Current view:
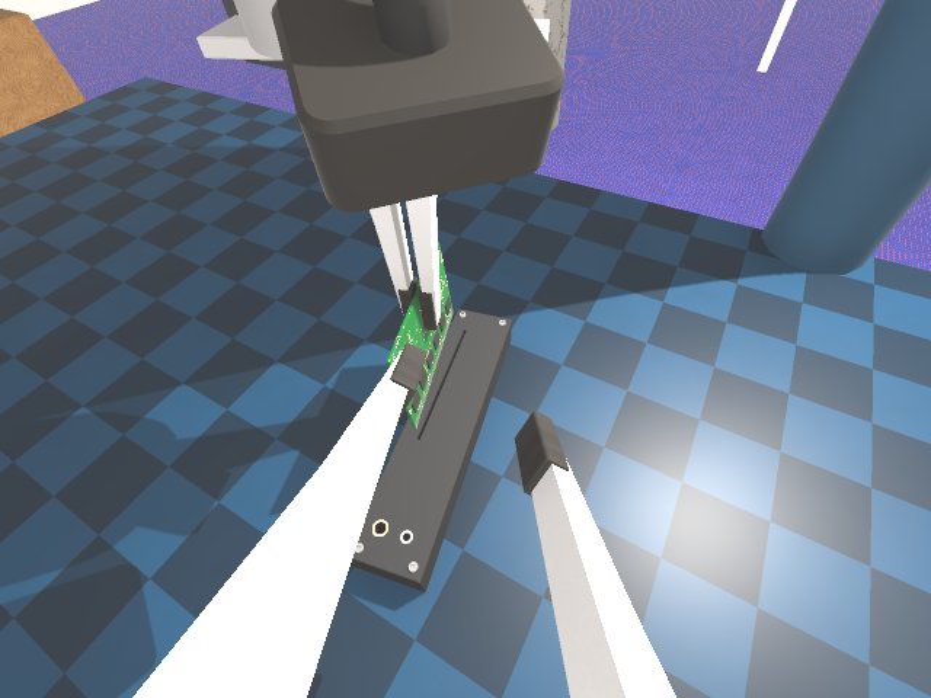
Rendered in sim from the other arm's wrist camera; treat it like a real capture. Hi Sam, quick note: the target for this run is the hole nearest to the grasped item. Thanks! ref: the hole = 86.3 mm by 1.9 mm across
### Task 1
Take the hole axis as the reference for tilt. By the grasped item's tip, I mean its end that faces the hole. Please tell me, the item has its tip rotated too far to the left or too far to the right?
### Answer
Too far to the right.
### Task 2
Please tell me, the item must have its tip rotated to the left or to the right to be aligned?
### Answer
To the left.
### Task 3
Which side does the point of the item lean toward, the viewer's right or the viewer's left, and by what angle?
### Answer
The viewer's right, 4°
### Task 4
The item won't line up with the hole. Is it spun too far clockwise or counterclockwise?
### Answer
It's spun 6° too far counterclockwise.
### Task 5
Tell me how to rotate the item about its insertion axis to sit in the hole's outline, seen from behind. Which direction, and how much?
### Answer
Clockwise, 6 degrees
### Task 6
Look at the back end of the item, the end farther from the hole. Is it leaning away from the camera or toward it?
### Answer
Away
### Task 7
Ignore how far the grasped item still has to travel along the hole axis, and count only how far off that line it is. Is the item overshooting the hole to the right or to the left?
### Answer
left
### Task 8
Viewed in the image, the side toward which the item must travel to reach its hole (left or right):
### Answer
Right
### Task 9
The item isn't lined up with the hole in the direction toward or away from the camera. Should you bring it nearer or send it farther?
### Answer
Farther
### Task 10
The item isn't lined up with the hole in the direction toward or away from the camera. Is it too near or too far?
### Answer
Too near
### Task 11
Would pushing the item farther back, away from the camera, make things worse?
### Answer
No
